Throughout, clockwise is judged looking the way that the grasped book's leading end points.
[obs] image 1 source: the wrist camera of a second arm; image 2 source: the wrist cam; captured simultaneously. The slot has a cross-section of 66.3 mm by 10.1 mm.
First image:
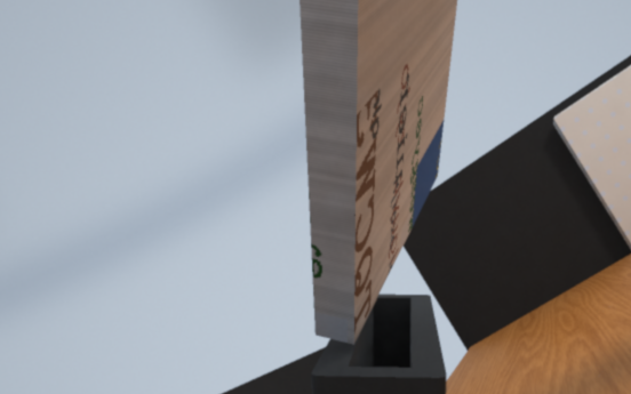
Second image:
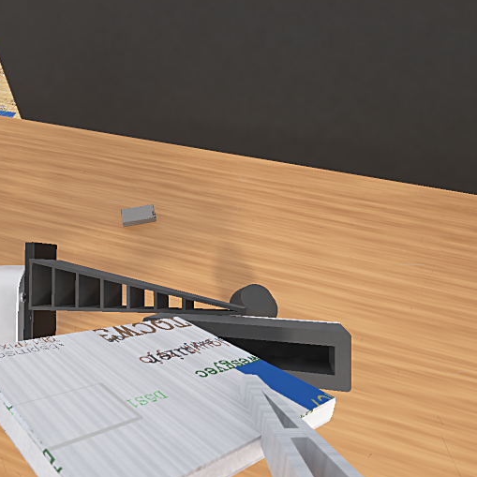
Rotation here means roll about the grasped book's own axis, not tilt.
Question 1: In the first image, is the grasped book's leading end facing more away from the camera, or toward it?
away

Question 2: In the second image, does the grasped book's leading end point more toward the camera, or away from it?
away

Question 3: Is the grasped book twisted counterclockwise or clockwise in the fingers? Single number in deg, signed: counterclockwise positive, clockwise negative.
-13

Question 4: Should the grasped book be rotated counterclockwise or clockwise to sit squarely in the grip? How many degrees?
counterclockwise, 13°
